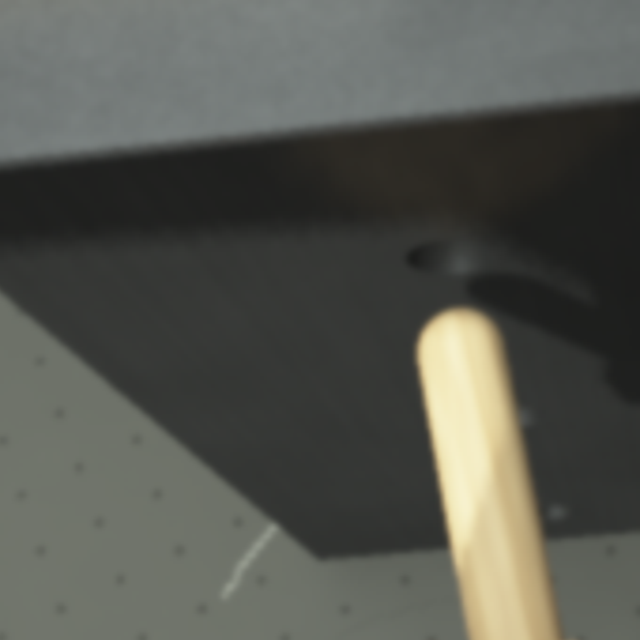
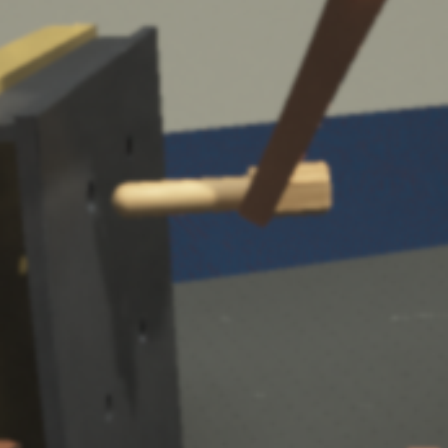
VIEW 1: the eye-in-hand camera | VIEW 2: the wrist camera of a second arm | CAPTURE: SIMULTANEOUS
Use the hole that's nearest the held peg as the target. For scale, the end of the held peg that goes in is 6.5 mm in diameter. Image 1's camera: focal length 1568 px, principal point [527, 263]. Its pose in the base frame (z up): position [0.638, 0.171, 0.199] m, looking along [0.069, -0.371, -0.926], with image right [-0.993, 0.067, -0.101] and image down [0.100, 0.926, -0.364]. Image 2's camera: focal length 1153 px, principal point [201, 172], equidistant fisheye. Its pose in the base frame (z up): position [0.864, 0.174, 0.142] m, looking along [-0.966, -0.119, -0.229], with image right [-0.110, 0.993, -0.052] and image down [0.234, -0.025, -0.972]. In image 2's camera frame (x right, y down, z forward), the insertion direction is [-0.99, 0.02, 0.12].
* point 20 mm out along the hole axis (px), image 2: [193, 195]
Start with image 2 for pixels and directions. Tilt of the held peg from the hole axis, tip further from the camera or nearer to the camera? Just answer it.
nearer
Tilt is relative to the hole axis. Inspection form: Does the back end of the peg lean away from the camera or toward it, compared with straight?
The back end leans 7° away from the camera.
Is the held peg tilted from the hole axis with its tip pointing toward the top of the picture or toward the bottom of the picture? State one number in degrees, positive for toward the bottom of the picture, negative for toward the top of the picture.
2
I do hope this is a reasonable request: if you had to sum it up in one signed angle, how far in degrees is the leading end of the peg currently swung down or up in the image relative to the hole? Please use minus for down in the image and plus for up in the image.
-2°
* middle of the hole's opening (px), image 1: [450, 257]
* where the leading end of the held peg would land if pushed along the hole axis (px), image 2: [91, 202]
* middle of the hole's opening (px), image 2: [91, 197]
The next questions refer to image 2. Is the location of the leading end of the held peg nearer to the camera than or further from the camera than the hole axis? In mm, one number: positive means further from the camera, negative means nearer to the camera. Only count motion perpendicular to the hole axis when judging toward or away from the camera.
0.2
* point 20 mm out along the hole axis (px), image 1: [464, 512]
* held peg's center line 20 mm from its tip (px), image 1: [503, 568]
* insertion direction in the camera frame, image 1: [-0.07, -0.93, 0.37]
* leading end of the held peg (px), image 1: [454, 313]
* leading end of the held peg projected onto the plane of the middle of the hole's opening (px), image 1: [451, 261]
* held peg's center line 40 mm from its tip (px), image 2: [319, 188]
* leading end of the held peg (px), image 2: [113, 201]
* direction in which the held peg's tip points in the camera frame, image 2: [-1.00, 0.06, 0.00]
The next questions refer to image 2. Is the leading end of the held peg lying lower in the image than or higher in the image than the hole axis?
lower
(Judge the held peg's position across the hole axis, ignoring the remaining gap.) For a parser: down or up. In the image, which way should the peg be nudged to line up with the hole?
up
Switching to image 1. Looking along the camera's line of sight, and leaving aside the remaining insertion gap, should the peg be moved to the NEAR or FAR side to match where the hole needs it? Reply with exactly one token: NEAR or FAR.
NEAR
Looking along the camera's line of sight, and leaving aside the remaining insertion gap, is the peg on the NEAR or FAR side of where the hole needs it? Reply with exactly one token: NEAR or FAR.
FAR
